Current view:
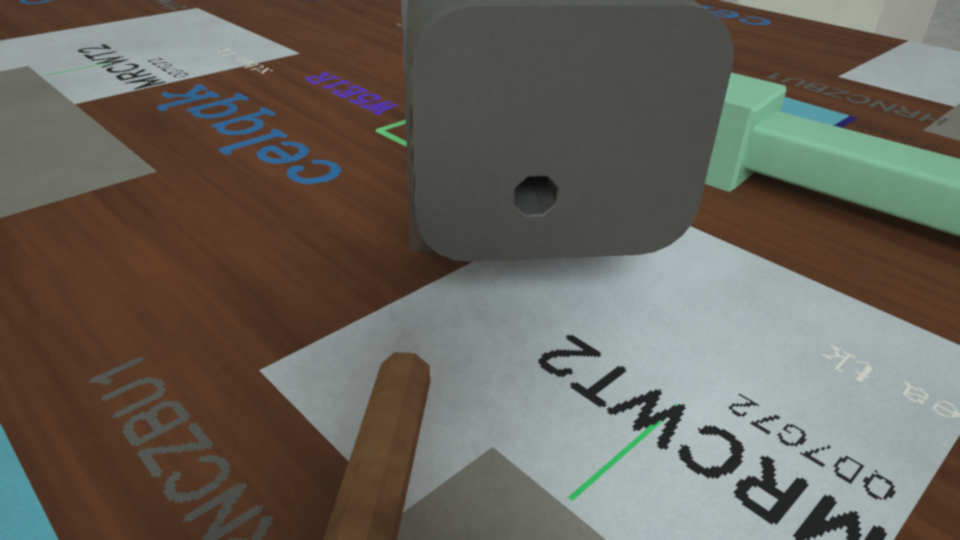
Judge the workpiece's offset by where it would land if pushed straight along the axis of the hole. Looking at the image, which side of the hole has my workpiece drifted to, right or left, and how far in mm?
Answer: Left, 25 mm
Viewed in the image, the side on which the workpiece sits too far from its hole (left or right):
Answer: Left
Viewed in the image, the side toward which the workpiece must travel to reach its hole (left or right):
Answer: Right
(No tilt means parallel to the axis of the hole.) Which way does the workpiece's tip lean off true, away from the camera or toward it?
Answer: Away
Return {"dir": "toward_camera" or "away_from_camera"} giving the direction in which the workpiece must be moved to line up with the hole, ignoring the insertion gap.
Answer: {"dir": "toward_camera"}
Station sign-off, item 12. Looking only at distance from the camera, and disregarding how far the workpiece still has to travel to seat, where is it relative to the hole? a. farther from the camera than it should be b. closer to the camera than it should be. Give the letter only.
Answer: a
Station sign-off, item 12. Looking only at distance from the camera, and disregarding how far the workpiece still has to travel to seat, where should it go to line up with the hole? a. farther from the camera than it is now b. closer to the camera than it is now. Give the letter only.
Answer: b
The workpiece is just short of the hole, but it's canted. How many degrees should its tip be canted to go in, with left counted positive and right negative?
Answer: +9°
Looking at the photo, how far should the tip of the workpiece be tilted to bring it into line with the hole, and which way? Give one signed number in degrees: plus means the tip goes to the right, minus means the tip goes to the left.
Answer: -9°
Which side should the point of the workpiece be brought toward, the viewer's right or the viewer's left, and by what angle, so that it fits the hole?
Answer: The viewer's left, 9°
